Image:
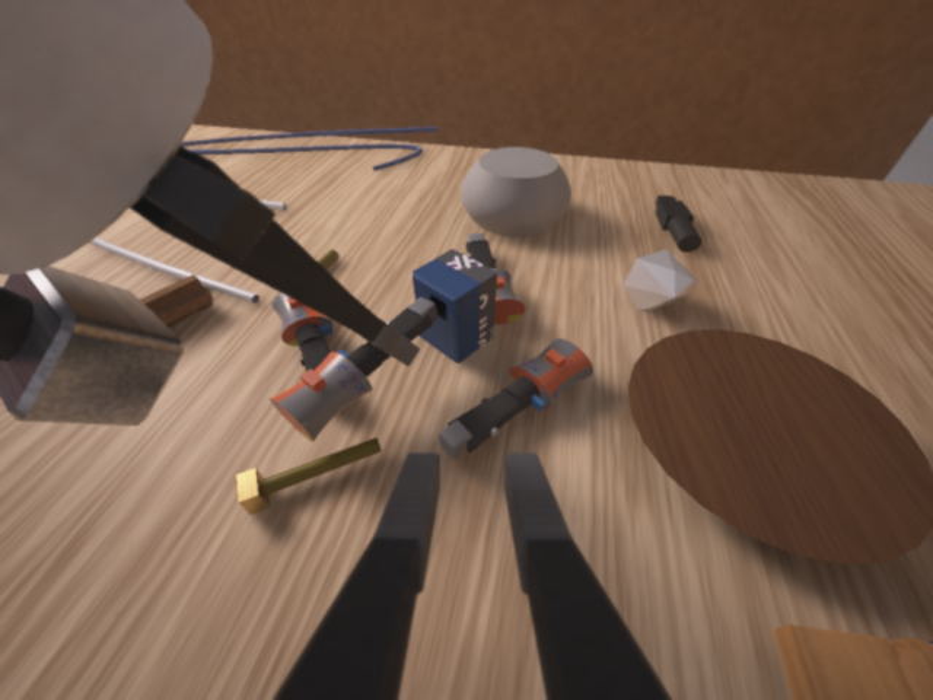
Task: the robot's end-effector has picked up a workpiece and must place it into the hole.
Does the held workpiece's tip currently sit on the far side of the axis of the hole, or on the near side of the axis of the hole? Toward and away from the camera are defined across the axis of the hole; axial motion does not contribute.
far side
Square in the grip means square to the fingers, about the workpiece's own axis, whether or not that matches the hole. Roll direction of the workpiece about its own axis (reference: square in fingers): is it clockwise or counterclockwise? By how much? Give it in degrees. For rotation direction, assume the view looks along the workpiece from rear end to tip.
Unclear from this view: probably between 5° clockwise and 26° counterclockwise. A closer look or another angle would help.
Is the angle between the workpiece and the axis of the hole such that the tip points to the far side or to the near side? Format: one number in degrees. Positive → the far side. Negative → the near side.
1
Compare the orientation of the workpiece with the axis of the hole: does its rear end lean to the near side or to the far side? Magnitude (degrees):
near side, 1°
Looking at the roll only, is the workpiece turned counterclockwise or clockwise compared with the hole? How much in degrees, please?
Hard to tell from this view: probably between 19° clockwise and 12° counterclockwise. I'd look again from closer, or from another side.
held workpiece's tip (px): x=429, y=308
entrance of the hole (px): x=438, y=307
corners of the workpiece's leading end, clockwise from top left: x=420, y=296, x=435, y=303, x=438, y=319, x=423, y=312
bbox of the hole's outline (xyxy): [429, 293, 446, 321]
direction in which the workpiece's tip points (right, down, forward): [0.63, -0.60, 0.50]
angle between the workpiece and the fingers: 63°
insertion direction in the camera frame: [0.69, -0.52, 0.50]
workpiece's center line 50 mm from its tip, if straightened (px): x=346, y=360
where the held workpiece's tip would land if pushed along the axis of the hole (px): x=432, y=306
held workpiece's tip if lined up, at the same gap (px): x=435, y=310
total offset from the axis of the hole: 5 mm
